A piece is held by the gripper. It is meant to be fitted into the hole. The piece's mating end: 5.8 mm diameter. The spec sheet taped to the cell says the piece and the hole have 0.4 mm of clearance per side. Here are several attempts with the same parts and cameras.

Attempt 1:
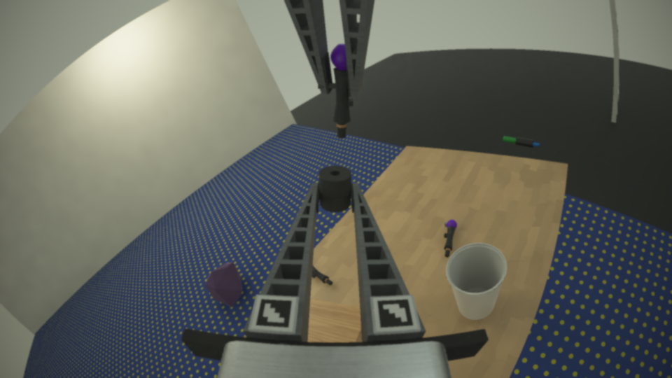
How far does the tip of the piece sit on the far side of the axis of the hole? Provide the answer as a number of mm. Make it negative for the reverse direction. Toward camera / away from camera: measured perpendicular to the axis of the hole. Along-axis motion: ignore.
4
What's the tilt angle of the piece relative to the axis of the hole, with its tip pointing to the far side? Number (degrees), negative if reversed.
6
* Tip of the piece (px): [341, 136]
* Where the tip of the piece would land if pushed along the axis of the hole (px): [341, 169]

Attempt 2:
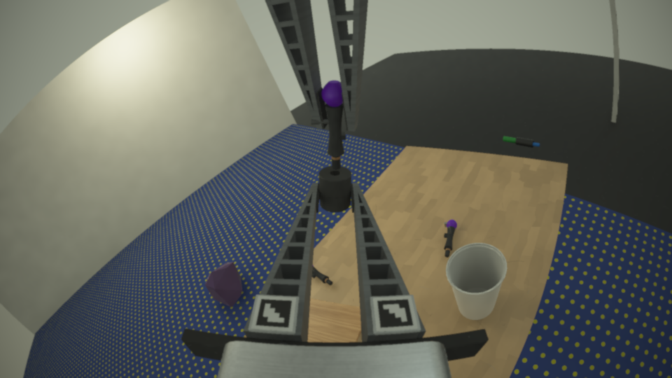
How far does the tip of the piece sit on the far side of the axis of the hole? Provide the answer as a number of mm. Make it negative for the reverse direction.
3
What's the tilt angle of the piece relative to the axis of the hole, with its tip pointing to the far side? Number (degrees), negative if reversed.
5
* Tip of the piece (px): [336, 167]
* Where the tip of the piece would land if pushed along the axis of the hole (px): [336, 170]

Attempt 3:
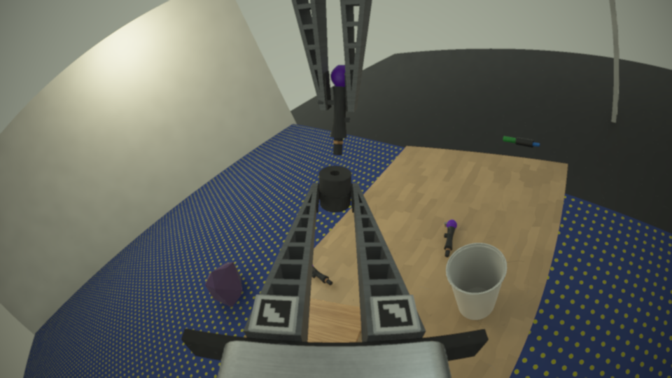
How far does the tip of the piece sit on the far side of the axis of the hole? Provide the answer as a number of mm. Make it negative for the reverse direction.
4
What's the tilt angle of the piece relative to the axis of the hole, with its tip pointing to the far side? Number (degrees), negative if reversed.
-17
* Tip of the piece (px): [337, 154]
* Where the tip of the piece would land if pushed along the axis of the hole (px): [337, 170]
